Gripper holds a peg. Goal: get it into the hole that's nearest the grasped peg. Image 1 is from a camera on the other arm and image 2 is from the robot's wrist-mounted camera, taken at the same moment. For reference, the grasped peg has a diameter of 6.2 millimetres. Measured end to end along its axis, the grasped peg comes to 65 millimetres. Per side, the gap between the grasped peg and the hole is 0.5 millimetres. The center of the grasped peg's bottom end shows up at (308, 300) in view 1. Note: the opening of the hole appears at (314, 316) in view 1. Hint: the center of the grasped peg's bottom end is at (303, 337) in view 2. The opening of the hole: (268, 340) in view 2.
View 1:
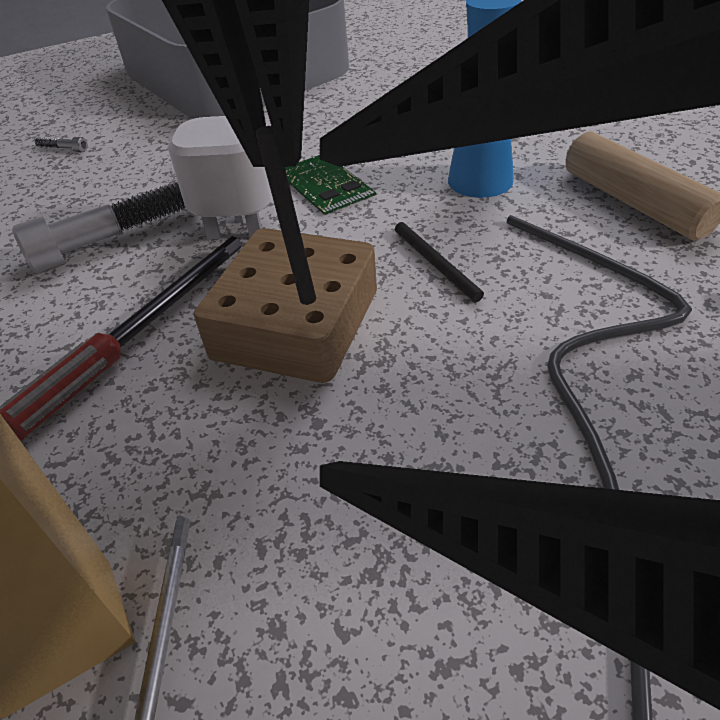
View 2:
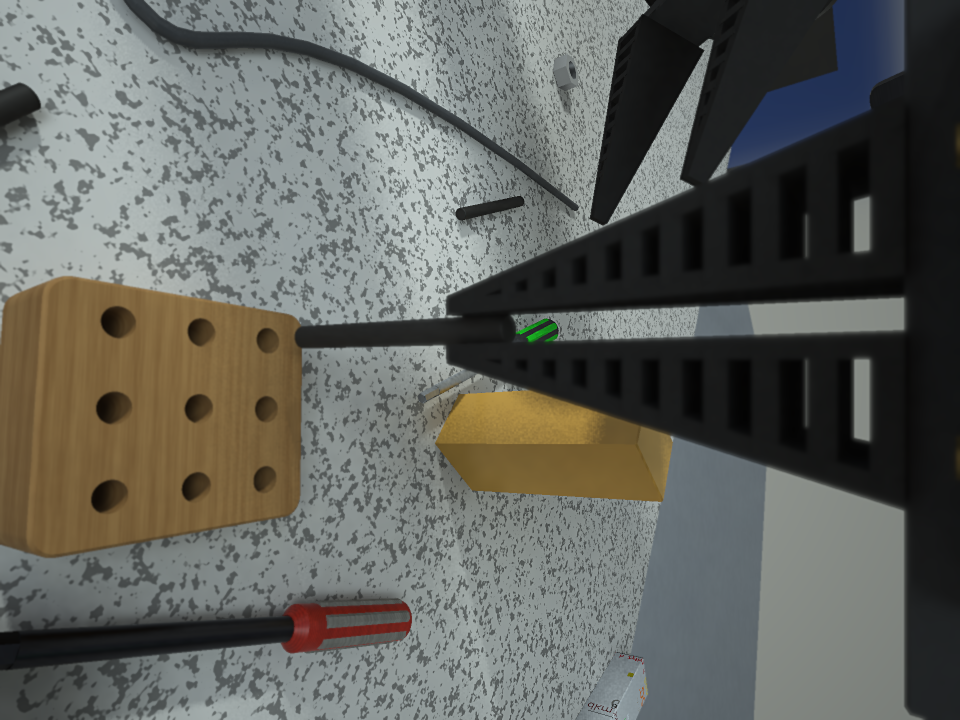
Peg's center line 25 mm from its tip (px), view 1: (293, 243)
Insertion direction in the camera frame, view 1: [0.07, 0.71, 0.70]
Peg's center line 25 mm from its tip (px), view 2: (368, 334)
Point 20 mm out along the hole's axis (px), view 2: (315, 333)
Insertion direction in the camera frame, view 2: [-0.83, 0.08, 0.55]
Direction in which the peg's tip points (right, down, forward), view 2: [-0.83, 0.00, 0.56]
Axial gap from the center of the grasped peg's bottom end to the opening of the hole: 11.1 mm
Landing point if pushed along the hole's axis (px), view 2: (277, 341)
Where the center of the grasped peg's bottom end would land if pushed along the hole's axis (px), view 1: (311, 322)
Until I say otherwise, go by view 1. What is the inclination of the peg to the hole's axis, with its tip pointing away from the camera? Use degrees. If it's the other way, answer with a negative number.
-2
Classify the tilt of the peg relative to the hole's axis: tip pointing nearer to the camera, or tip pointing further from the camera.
Nearer
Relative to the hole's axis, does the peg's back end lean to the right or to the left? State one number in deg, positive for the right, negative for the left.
-4
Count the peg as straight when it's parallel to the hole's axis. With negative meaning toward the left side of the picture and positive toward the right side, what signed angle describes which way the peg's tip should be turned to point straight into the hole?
-4°
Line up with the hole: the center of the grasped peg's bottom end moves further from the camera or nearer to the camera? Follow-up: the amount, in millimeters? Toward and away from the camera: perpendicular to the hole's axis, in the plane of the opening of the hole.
Further, 2.8 mm
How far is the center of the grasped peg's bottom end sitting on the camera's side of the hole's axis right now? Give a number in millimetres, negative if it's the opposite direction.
2.8
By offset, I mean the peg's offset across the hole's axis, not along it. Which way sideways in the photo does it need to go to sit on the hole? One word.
right
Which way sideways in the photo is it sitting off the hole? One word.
left
